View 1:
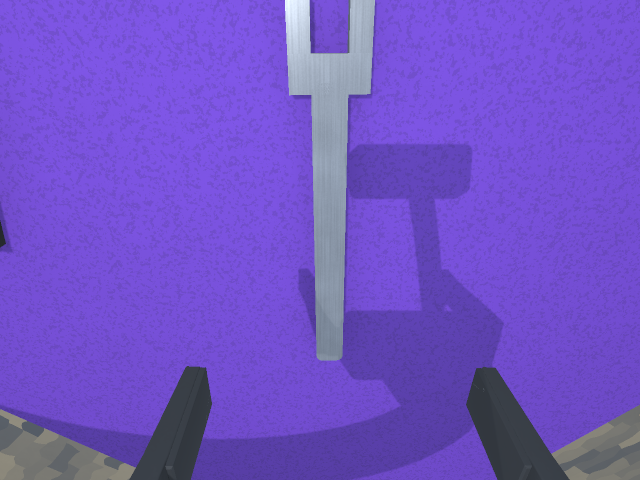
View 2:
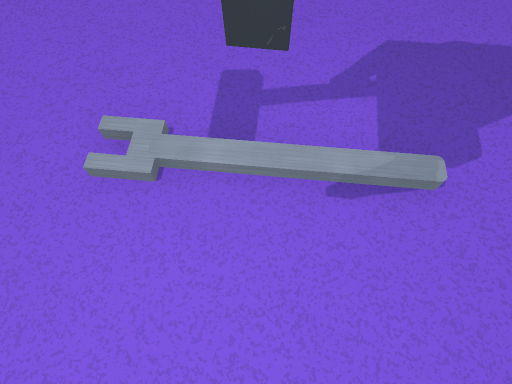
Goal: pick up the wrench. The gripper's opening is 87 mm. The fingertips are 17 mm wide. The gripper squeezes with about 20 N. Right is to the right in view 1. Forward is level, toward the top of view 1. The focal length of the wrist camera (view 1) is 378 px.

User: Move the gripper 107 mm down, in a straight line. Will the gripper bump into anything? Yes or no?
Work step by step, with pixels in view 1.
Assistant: Path of the gripper's tip: [340, 385] to [329, 238]
Height above the table: 143 mm to 36 mm
Nothing is in the way.
Answer: No

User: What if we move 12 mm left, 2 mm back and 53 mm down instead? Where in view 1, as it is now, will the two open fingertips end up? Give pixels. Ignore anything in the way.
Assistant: [212, 295] and [401, 296]
